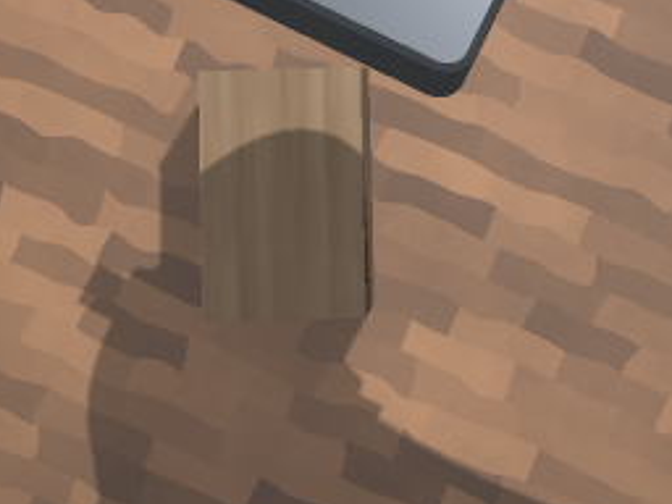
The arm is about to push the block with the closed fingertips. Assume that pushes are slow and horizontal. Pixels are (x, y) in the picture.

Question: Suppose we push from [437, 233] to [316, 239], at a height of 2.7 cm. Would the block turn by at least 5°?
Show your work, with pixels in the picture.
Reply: In the picture, it goes mostly left.
The center of mass is at [289, 190].
The push's line passes below the center of mass.
Pushing left, below the center of mass, turns it clockwise.
Answer: Yes.
